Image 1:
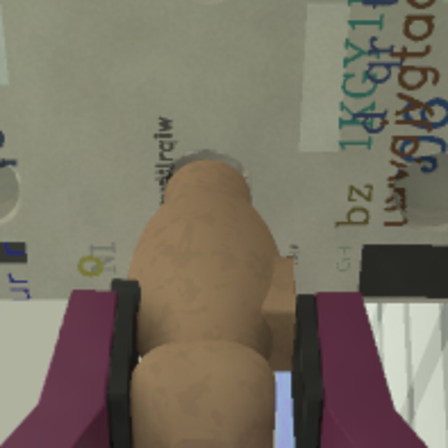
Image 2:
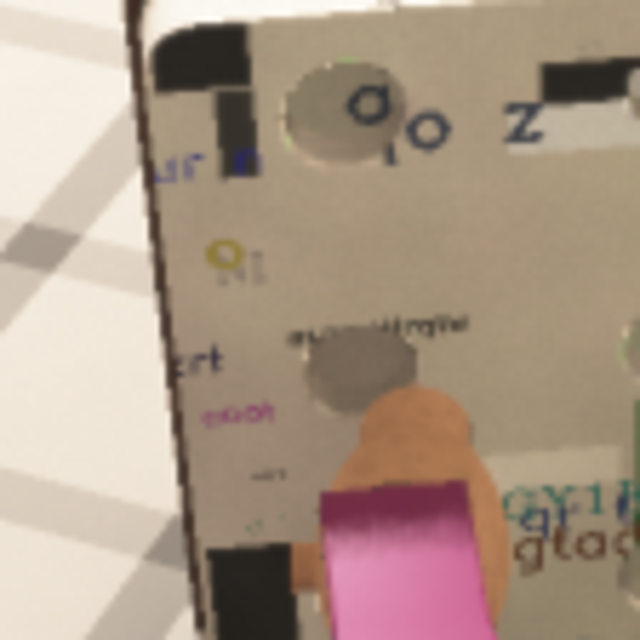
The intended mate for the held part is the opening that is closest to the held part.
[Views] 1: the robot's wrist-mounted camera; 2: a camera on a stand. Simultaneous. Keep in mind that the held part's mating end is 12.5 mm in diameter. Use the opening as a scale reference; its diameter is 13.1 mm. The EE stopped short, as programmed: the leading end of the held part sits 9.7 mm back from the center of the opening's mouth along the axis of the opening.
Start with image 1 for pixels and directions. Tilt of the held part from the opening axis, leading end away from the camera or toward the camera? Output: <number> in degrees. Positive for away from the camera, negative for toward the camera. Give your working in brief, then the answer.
If it were straight, the held part would be seen about 31° from end-on
It's seen about 37° from end-on
Its tail end leans 37 - 31 = 6° away from the camera, so its leading end points toward the camera
=> -6
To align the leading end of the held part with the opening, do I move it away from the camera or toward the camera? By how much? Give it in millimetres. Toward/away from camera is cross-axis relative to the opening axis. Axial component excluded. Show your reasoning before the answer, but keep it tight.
Image 1: leading end at [207, 193], opening at [206, 190]
Image 2: leading end at [415, 427], opening at [361, 374]
Let g be the gap along the axis, d the offset away from image 1's camera, and s the offset to the right in image 1
s ≈ 0.3 mm
In image 1 it looks 0.3 mm out along the axis: 0.51 g + 0.86 d = 0.3
In image 2 it looks 6.6 mm out along the axis: 0.63 g - 0.05 d + 0.77 s = 6.6
Solving: g = 9.7 mm, d = -5.4 mm
=> 5.4 mm away
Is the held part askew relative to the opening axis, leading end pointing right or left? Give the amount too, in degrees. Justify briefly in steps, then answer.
Leading end at [207, 193]
30 mm back along its center line: [205, 333]
If it were straight, that would be at [205, 315]
The difference has a component of 0.1 px right
At about 7.75 px/mm, that's 0.1 / 7.75 = 0.0 mm
Its tail end leans asin(0.0 / 30) = 0° that way
=> 0°
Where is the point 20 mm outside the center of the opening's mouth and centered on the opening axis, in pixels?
[204, 263]
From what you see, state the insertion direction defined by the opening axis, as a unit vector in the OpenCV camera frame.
[0.02, -0.65, 0.76]
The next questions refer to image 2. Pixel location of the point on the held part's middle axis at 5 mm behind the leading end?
[415, 455]
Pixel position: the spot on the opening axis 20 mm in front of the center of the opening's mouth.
[375, 487]
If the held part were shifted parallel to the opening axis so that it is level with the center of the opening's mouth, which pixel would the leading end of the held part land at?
[408, 373]
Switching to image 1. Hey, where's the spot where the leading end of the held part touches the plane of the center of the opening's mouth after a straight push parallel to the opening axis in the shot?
[208, 159]
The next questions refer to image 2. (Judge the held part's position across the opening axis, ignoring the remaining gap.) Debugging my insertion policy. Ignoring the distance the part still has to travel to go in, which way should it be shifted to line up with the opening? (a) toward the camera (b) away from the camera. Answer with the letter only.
a
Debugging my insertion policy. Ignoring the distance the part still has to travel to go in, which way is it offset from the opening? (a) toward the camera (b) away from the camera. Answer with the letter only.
b
